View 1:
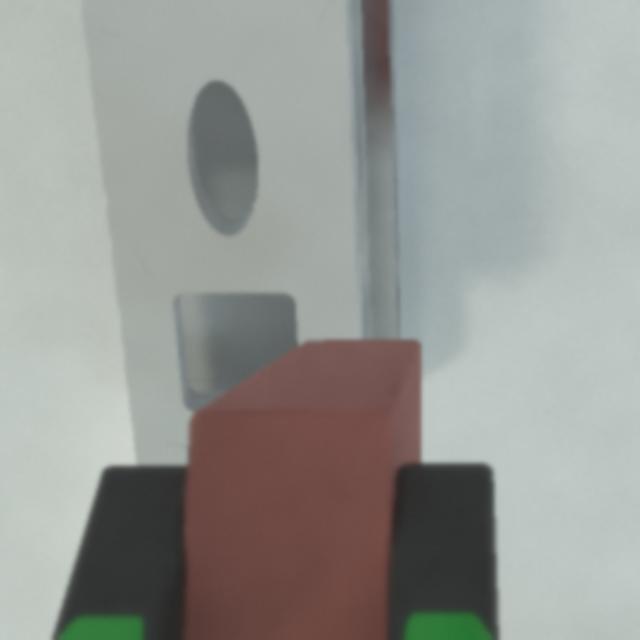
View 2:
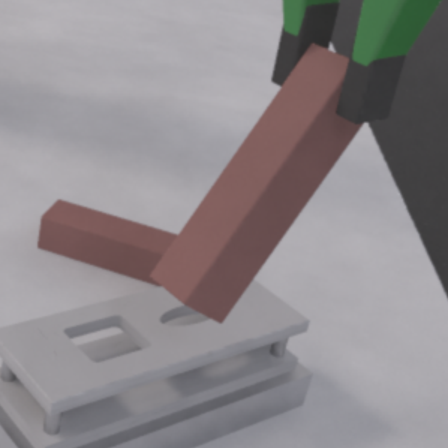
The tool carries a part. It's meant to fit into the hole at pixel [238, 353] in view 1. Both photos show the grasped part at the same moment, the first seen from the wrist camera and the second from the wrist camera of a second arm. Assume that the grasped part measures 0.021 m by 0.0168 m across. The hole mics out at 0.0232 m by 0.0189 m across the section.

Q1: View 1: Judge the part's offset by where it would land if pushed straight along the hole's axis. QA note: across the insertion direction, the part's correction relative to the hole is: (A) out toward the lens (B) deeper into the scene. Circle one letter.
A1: B

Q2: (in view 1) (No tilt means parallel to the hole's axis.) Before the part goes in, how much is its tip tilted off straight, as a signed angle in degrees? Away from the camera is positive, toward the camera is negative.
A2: +33°

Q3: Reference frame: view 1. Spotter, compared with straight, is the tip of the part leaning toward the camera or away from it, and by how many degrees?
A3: Away from the camera, 33°

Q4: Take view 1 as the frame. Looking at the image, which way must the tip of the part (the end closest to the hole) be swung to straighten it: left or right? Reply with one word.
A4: left

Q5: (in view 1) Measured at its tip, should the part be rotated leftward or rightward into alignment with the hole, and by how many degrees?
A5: Leftward, 6°

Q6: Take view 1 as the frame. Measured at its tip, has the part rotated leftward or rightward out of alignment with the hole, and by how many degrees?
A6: Rightward, 6°

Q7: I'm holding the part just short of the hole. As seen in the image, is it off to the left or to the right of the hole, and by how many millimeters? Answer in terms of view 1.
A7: To the right, 19.2 mm
